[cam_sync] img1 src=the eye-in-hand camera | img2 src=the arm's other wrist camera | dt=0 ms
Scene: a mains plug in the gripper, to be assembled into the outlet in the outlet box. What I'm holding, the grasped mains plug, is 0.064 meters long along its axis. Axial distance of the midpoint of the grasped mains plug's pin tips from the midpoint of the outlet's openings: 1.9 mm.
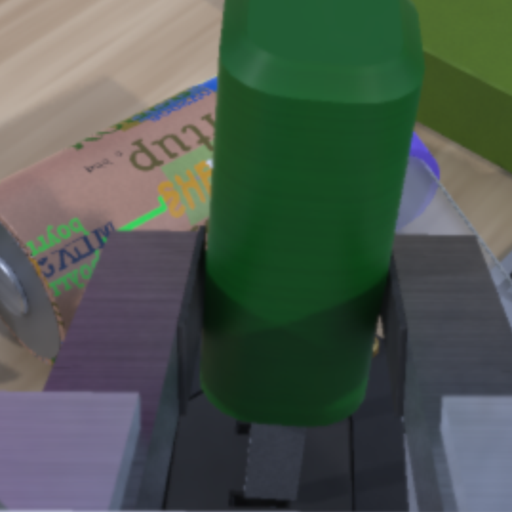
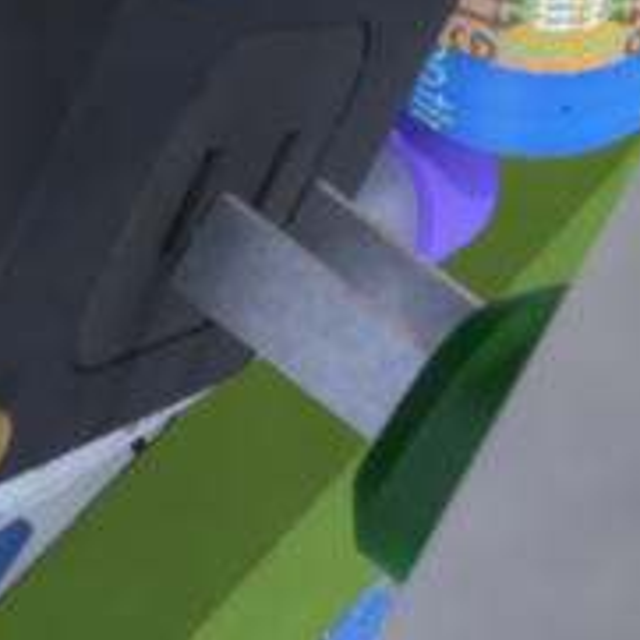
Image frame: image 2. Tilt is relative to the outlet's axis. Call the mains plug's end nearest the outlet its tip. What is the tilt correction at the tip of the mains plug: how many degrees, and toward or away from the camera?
3.8° toward the camera

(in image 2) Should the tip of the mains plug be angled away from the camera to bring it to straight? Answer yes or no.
no

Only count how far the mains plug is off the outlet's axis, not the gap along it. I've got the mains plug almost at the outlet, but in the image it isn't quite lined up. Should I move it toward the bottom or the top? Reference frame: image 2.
top

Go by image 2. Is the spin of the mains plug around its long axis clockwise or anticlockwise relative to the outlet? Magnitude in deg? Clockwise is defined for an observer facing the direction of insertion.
0.9° anticlockwise
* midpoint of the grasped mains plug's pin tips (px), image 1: x=271, y=455
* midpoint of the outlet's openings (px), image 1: x=261, y=462
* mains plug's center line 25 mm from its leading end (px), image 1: x=288, y=310
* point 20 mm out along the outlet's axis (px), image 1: x=262, y=339
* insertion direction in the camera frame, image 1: [-0.03, 0.82, 0.57]
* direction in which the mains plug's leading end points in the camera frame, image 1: [-0.11, 0.76, 0.64]
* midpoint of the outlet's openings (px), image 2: x=231, y=191
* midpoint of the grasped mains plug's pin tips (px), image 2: x=244, y=225
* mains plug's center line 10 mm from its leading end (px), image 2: x=370, y=323
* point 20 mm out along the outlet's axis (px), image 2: x=507, y=361
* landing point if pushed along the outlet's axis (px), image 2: x=218, y=209
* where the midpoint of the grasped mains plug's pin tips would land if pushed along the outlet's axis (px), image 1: x=271, y=466
